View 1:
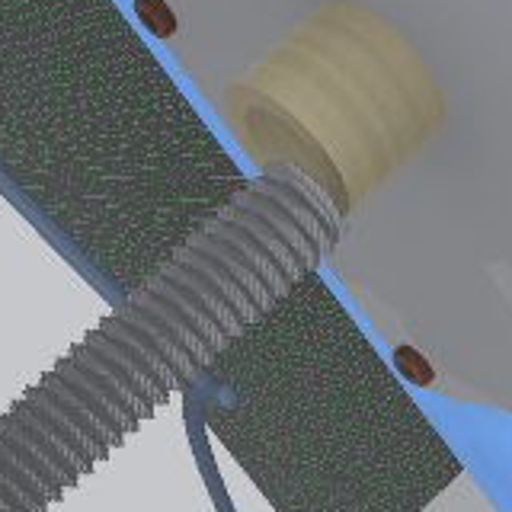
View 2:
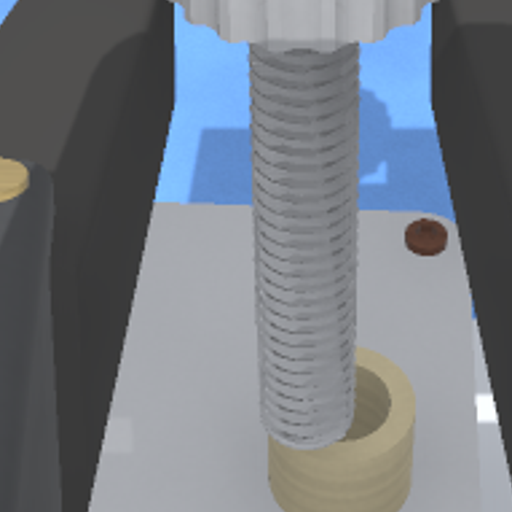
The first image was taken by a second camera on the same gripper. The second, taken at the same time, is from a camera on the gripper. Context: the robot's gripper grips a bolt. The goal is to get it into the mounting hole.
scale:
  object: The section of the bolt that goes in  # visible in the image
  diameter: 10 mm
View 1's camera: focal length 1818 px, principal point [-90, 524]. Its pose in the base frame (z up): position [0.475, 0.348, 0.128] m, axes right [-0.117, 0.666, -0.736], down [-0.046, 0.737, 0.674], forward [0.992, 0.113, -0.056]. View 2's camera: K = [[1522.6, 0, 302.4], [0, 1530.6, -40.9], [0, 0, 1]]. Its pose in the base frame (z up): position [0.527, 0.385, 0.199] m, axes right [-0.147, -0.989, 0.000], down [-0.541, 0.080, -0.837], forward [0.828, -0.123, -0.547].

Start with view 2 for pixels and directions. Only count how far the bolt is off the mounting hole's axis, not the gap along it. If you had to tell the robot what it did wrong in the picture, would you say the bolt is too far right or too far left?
I'd say it's too far left.
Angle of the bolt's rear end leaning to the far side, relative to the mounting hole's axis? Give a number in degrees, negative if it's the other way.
0.8
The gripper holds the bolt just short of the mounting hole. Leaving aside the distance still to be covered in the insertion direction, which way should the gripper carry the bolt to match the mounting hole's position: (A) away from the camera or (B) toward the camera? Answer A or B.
A
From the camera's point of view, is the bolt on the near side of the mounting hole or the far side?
The near side.
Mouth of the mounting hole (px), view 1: [286, 152]
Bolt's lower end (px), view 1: [310, 198]
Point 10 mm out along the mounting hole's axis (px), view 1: [205, 226]
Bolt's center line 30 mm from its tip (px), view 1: [62, 427]
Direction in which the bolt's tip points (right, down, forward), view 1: [0.73, -0.68, 0.04]
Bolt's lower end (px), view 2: [307, 414]
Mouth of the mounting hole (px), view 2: [341, 401]
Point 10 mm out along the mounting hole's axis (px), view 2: [342, 334]
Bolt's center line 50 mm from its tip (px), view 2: [303, 11]
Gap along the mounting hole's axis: 2 mm
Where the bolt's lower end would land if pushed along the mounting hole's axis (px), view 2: [307, 428]
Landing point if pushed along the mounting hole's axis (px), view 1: [327, 182]
